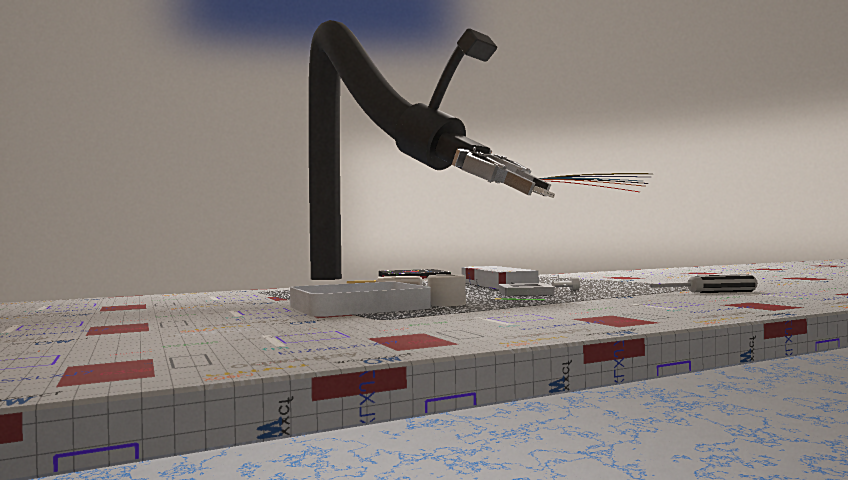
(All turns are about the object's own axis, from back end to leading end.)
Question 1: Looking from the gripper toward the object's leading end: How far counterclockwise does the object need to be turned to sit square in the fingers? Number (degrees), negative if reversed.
-9
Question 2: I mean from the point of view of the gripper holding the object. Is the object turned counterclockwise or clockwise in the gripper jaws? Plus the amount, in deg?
Counterclockwise, 9°
